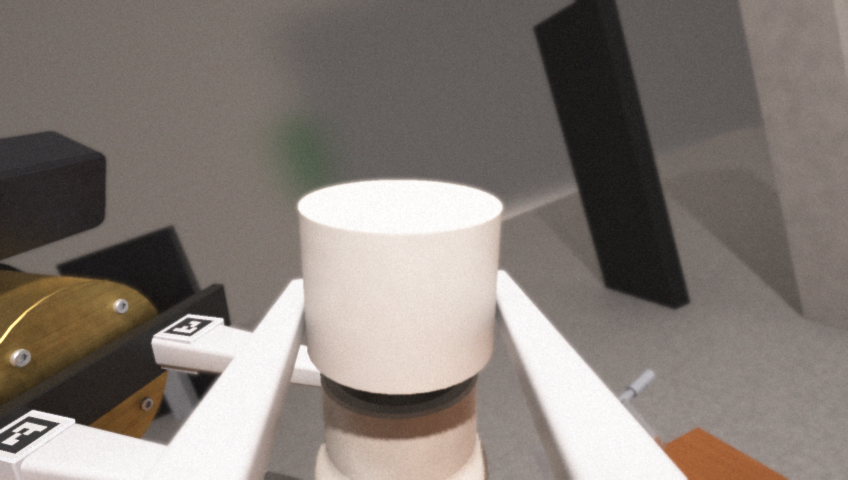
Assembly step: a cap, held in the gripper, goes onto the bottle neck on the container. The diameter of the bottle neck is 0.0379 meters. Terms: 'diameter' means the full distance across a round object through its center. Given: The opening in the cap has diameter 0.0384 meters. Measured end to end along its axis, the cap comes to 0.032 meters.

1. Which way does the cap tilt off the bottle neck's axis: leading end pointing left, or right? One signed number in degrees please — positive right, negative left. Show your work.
Leading end at (400, 340)
30 mm back along its center line: (400, 211)
If it were straight, that would be at (397, 211)
The difference has a component of 3.1 px right
At about 4.89 px/mm, that's 3.1 / 4.89 = 0.6 mm
Its tail end leans asin(0.6 / 30) = 1° that way, so its leading end points left
=> -1
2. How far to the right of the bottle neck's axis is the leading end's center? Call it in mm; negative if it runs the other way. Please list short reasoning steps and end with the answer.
Leading end at (400, 340), bottle neck at (399, 365)
Gap along the axis ≈ 10.7 mm
Pushed straight on, it lands at (401, 381)
Its miss has a component of 1.7 px right
Scale that way ≈ 4.25 px/mm
Offset = 1.7 / 4.25 = 0.4 mm
=> 0.4
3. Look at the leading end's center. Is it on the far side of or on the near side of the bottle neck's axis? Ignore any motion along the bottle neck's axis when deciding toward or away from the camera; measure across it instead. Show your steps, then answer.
Leading end at (400, 340), bottle neck at (399, 365)
Gap along the axis ≈ 10.7 mm
Pushed straight on, it lands at (401, 381)
Its miss has a component of 16.1 px to the near side
Scale that way ≈ 2.42 px/mm
Offset = 16.1 / 2.42 = 6.7 mm
=> near side
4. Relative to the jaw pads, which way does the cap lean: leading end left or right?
left
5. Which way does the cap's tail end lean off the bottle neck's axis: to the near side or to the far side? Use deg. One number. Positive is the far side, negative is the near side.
1
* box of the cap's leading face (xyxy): [307, 301, 492, 395]
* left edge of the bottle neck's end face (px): (323, 368)
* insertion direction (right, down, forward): [0.01, 0.94, 0.34]
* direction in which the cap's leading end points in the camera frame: [-0.01, 0.95, 0.32]
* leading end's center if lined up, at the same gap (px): (398, 326)
